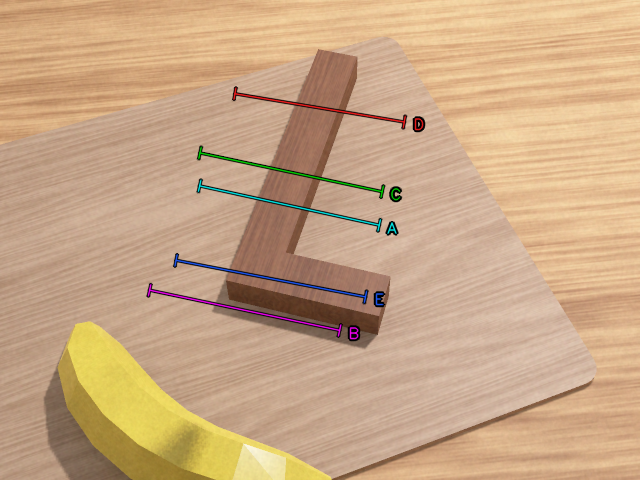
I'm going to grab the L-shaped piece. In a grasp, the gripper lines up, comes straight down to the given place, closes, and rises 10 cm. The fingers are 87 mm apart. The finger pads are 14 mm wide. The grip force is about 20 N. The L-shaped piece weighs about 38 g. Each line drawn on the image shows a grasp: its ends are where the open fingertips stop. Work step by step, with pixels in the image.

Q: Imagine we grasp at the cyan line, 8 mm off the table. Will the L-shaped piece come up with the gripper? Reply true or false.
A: Open fingertips: (199, 185) and (379, 225)
Way in: clear.
The fingers overlap it by 7 mm from their tips.
Width at the pads: 20 mm
Once gripped, the pads press on it head-on.
Weight: about 38 g
Center of mass: (305, 198), 11 mm horizontally from the middle of where it's gripped
The pads can hold that.
Answer: true
